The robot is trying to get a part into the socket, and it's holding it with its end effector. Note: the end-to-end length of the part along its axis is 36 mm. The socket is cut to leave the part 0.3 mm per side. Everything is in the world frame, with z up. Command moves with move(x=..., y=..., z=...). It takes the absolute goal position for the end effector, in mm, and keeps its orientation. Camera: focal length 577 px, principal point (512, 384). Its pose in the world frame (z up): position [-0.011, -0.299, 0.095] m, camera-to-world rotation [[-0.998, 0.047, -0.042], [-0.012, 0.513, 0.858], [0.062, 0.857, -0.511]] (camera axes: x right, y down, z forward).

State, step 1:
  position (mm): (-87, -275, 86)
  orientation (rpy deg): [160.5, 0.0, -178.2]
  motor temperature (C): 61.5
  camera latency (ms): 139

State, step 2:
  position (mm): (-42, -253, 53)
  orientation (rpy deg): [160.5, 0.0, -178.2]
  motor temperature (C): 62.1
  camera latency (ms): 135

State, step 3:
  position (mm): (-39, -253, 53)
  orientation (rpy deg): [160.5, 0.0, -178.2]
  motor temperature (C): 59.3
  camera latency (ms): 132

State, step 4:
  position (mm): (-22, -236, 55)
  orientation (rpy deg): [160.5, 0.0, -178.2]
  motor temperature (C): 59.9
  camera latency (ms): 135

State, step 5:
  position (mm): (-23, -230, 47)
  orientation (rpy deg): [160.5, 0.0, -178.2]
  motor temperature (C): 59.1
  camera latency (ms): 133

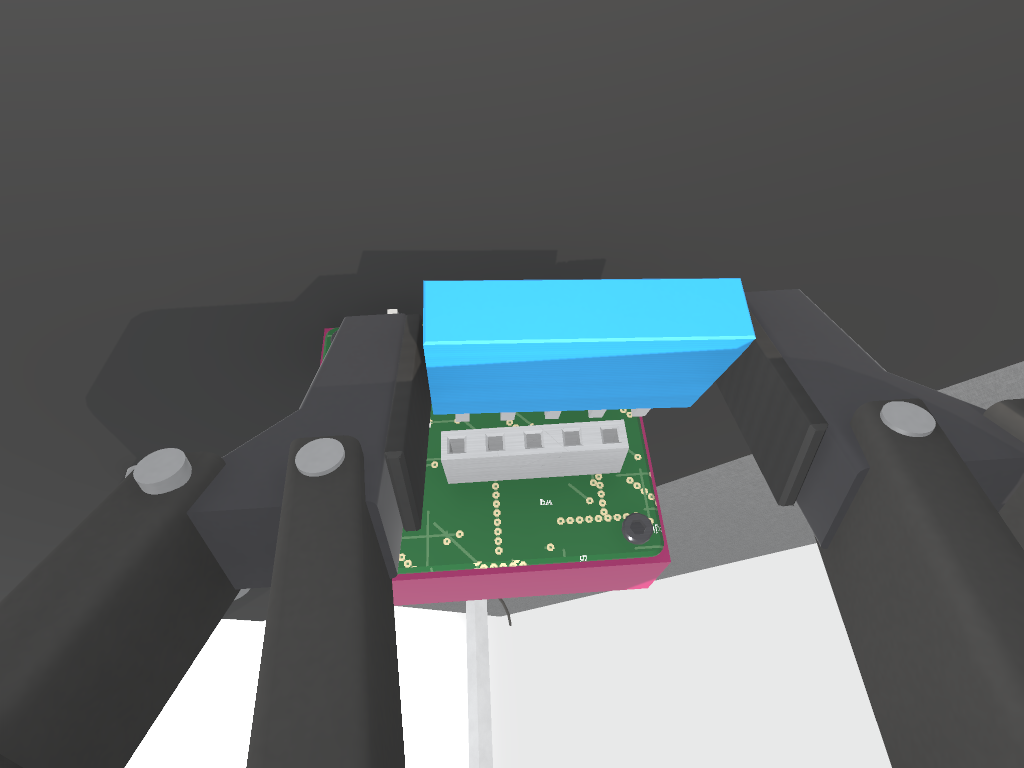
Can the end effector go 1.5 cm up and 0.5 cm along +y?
move(x=-23, y=-225, z=62)
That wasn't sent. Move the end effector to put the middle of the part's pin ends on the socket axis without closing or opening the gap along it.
move(x=-20, y=-230, z=44)
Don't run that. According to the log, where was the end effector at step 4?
(-22, -236, 55)
